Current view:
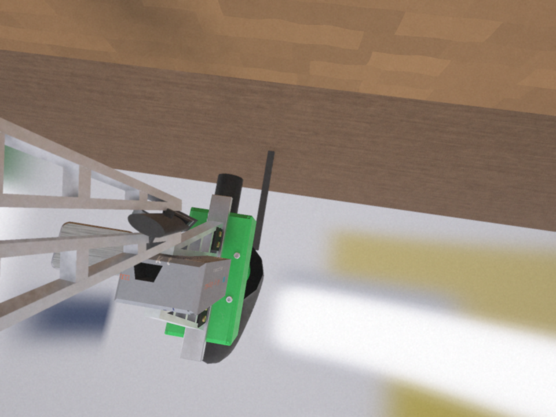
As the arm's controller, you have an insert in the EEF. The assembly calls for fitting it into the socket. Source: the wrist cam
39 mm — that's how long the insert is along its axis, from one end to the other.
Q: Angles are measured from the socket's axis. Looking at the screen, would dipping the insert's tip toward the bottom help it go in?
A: Yes

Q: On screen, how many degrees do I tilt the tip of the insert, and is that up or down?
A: 9°, down

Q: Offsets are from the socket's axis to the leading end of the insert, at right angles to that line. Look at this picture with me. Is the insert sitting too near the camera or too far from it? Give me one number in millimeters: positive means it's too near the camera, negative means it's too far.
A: +16 mm

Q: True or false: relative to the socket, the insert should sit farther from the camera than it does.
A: True

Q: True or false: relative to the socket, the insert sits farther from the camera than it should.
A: False

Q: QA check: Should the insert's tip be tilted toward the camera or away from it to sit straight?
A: The tip should be tilted 3° toward the camera.

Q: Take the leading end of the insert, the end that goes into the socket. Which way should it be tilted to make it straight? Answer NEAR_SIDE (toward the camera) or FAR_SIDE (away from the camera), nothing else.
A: NEAR_SIDE

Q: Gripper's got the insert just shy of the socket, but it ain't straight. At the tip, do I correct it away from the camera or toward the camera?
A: Toward

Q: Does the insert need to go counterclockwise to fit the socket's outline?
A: Yes

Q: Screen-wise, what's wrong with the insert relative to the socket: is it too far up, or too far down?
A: It's too far up on the screen.

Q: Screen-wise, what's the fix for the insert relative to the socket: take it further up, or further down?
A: Take it further down on the screen.

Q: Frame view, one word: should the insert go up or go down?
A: down
